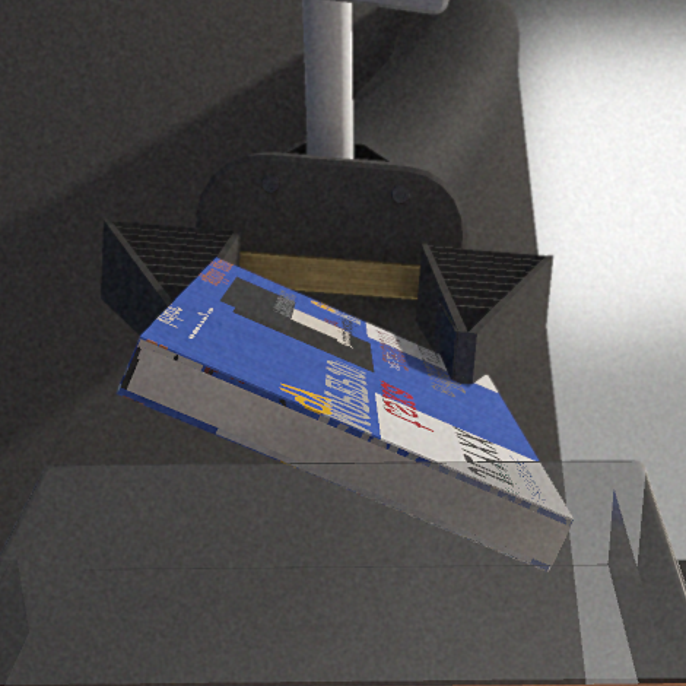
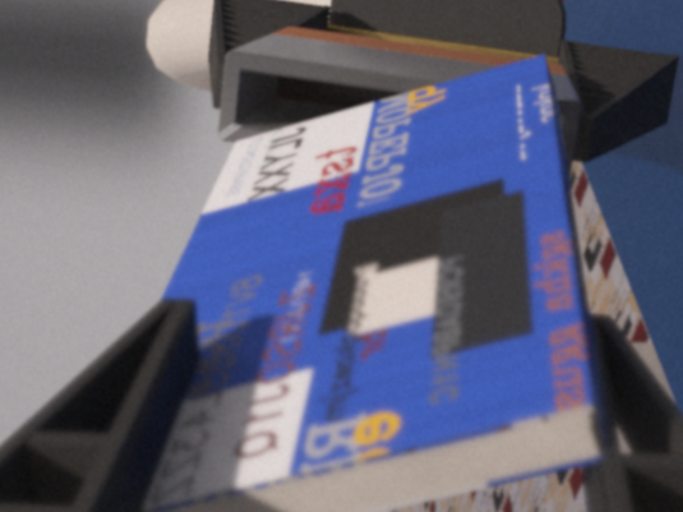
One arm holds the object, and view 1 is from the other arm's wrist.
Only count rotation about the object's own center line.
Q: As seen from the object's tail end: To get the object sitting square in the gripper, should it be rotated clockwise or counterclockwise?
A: Clockwise

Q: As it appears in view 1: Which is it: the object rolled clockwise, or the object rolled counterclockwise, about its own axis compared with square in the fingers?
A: Clockwise

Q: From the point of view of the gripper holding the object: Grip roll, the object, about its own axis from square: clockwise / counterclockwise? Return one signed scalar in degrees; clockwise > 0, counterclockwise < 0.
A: -19

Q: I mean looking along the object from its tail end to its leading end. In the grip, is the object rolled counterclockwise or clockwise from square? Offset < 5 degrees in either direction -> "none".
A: Counterclockwise
